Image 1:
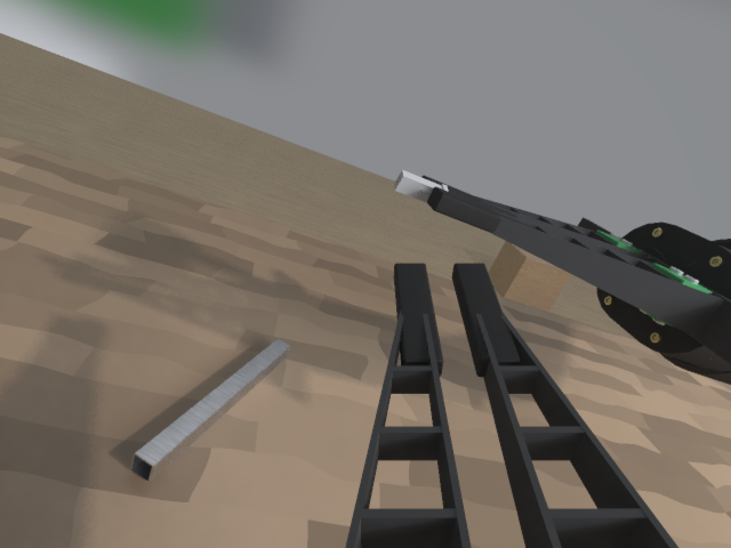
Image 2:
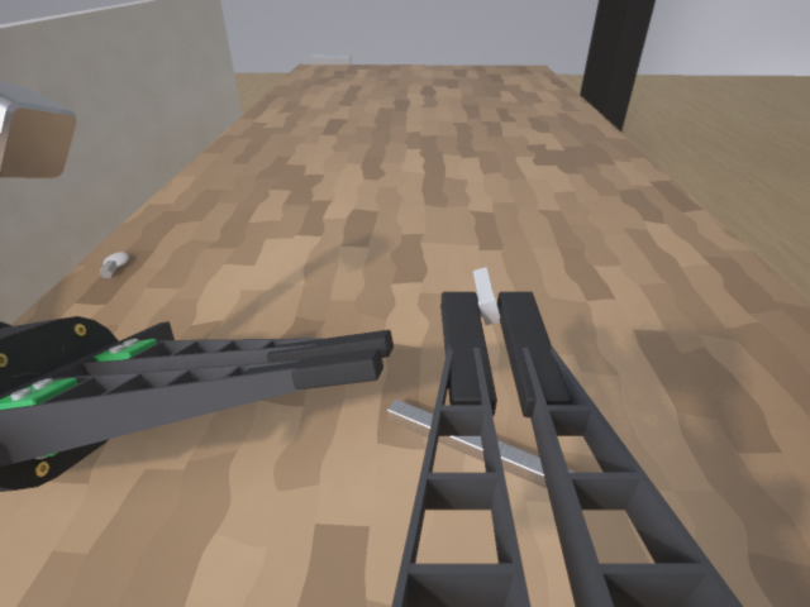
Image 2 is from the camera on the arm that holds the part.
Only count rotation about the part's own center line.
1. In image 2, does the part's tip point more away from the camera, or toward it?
Away

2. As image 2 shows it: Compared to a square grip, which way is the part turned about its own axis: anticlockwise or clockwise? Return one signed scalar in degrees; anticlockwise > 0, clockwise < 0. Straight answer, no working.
18.5
